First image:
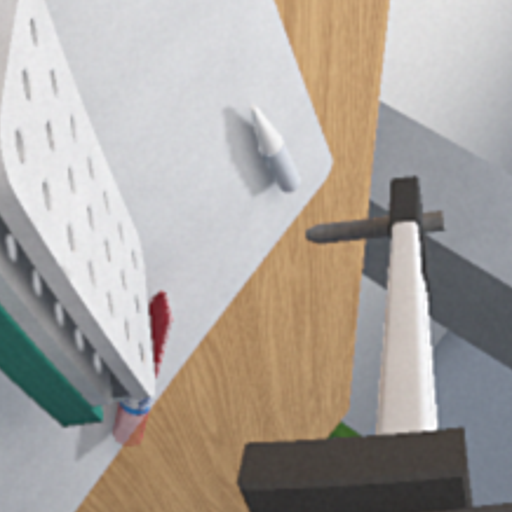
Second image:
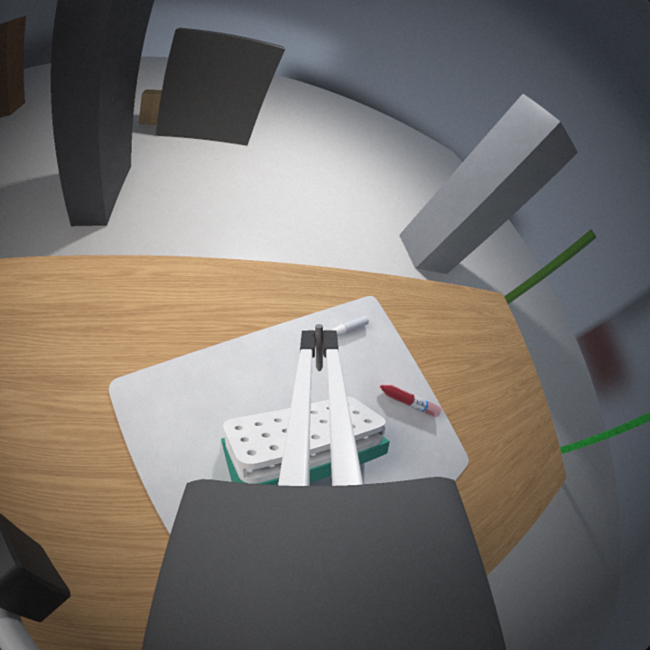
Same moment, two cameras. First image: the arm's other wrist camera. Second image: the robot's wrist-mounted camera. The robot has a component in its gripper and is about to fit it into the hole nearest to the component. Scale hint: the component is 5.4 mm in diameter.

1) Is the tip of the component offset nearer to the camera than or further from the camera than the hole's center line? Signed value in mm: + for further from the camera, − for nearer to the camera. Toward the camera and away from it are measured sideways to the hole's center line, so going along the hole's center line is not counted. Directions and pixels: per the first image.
0.8
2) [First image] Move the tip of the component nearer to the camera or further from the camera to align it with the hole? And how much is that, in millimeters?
Nearer, 0.8 mm
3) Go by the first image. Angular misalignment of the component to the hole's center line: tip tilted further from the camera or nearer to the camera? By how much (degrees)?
Further, 14°
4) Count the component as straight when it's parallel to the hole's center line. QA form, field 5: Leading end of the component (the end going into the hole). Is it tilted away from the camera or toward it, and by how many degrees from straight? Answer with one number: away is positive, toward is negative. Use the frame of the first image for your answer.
14°
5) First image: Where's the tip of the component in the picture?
(306, 235)
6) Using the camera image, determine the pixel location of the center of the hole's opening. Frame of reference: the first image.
(92, 273)
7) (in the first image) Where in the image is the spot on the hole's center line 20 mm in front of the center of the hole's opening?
(165, 260)
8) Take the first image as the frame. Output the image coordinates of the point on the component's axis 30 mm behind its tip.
(420, 223)
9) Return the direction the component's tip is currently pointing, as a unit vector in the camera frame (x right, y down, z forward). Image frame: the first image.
[-0.99, 0.11, 0.04]
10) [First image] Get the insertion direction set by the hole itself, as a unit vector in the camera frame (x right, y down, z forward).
[-0.96, 0.17, -0.21]
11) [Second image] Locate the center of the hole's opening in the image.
(315, 436)
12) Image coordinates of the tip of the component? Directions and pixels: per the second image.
(319, 370)
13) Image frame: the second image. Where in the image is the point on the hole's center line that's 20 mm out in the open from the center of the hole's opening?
(316, 415)
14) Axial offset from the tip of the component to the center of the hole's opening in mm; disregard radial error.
57.6 mm
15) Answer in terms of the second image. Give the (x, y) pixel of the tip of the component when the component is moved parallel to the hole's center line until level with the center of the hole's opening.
(316, 436)
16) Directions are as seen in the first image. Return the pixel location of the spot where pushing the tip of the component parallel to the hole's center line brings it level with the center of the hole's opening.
(93, 273)
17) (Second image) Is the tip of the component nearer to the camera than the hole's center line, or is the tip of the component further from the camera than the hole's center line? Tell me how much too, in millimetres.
Further, 0.7 mm
